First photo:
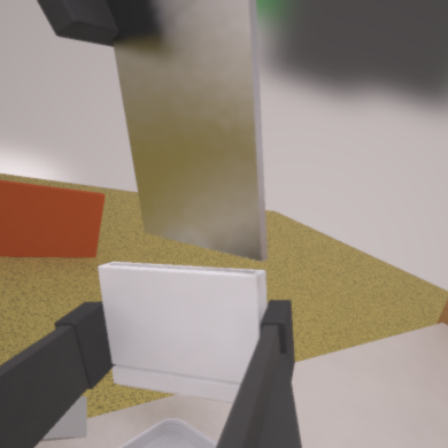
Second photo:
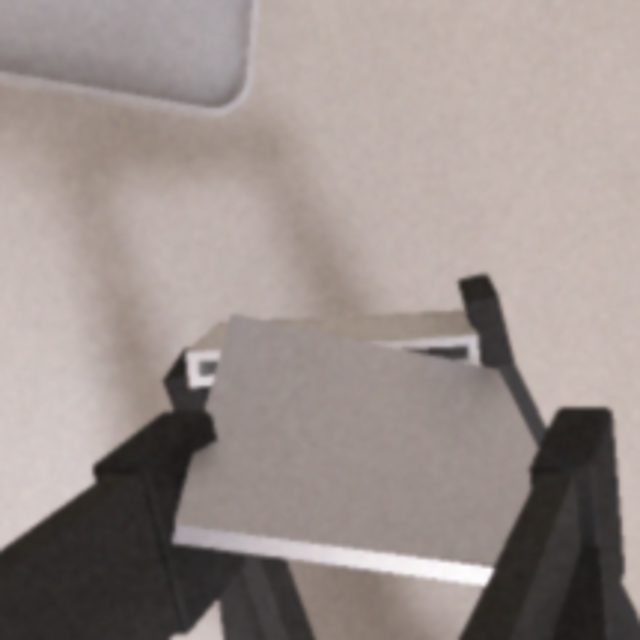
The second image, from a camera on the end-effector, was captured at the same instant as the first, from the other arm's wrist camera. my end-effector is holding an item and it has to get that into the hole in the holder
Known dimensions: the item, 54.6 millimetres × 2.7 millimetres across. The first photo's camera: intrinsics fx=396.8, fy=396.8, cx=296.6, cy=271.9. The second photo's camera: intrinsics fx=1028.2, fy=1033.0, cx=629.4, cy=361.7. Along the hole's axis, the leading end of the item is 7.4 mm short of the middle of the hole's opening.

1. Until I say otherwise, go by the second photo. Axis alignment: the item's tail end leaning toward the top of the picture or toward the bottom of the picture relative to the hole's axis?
Down

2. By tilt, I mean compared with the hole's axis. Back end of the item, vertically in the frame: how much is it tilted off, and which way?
9°, down

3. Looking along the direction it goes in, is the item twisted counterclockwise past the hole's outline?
No.

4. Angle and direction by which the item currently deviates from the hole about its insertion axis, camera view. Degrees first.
17° clockwise

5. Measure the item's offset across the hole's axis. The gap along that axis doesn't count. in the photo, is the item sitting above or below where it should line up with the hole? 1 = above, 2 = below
1

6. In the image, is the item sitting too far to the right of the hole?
Yes

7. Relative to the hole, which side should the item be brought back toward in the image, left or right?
Left

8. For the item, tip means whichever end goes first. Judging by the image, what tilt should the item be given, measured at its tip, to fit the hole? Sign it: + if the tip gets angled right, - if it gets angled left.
3°

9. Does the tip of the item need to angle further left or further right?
Further right

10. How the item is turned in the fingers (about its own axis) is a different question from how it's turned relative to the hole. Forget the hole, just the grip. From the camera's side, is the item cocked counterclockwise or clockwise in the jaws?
clockwise
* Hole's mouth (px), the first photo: (178, 267)
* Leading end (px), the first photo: (200, 245)
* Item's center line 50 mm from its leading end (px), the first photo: (181, 77)
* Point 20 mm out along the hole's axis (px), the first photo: (172, 207)
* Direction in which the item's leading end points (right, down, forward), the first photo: [0.01, 0.92, 0.39]
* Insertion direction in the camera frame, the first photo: [0.02, 0.97, 0.23]
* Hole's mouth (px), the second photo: (337, 360)
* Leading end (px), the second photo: (369, 348)
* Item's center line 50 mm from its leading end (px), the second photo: (384, 443)
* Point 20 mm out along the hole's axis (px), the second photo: (332, 378)
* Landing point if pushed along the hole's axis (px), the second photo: (369, 343)
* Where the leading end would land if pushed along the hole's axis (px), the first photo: (201, 266)
